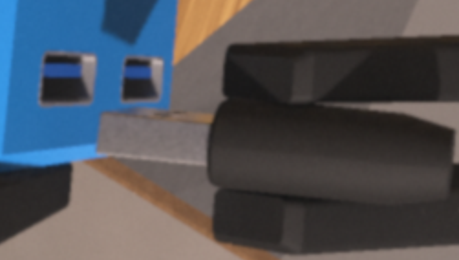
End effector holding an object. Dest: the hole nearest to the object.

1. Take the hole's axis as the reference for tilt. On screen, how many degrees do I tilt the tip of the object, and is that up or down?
3°, down

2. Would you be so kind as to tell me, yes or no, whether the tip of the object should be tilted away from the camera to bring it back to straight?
Yes

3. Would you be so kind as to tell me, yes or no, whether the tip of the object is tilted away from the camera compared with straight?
No

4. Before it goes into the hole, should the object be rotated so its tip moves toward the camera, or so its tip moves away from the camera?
It should be rotated so its tip moves away from the camera.

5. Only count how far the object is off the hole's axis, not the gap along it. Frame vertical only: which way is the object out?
Toward the bottom

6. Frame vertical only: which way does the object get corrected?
Toward the top
